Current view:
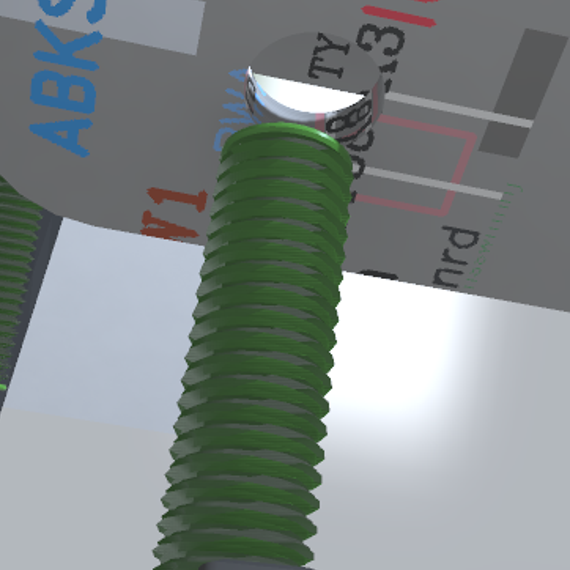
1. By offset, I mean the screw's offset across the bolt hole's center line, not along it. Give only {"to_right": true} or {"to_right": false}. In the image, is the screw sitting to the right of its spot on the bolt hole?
{"to_right": false}
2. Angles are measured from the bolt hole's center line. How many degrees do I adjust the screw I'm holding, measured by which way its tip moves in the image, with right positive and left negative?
-3°
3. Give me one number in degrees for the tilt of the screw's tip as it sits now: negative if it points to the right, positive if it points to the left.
-3°
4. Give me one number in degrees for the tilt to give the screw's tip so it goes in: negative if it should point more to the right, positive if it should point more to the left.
+3°
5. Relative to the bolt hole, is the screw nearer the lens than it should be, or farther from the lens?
Farther
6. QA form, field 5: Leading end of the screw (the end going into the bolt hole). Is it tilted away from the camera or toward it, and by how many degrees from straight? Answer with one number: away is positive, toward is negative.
-20°
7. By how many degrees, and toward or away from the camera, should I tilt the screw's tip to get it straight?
20 degrees, away from the camera.
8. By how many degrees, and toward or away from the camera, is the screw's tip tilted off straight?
20 degrees, toward the camera.
